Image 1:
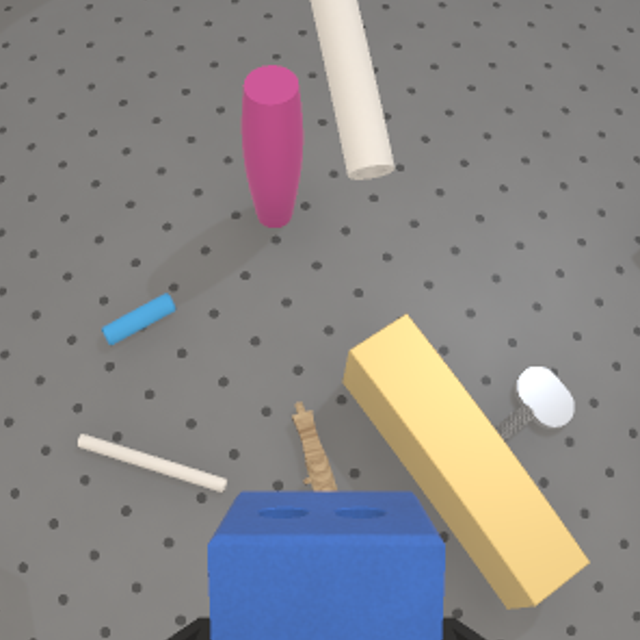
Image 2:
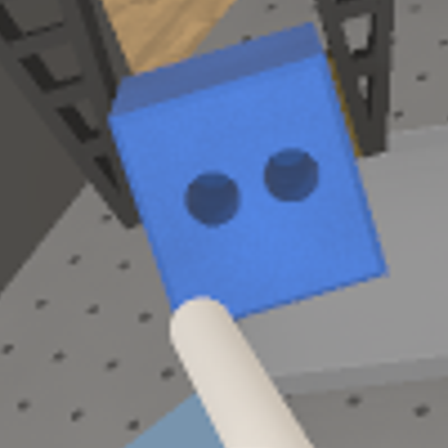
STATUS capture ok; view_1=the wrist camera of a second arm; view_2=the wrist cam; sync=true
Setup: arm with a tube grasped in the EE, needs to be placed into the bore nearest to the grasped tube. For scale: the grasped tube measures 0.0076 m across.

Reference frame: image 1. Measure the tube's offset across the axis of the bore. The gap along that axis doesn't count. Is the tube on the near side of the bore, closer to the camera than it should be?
No

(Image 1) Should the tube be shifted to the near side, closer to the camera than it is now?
Yes

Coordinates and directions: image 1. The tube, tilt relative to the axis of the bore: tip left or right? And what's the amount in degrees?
10.7° right

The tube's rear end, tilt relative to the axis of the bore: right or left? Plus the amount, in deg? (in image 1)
10.7° left
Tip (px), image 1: (371, 172)
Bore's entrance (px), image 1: (360, 512)
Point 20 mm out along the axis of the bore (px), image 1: (361, 388)
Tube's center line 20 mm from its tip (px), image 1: (347, 62)
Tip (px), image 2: (200, 327)
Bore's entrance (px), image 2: (213, 199)
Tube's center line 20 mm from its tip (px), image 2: (233, 387)
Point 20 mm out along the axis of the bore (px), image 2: (212, 235)
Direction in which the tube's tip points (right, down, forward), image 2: [-0.30, -0.29, 0.91]
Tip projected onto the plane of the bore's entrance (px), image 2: (205, 209)
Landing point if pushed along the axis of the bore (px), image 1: (369, 511)
